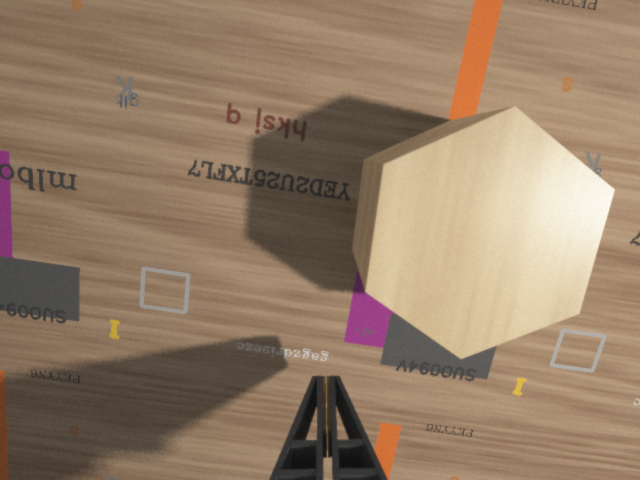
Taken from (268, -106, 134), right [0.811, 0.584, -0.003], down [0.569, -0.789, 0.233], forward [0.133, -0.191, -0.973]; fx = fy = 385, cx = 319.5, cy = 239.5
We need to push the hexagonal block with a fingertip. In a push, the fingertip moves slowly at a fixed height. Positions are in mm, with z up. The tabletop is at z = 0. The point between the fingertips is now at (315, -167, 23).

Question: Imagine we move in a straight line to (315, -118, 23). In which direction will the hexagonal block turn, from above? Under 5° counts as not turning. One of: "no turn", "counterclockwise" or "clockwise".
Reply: no turn
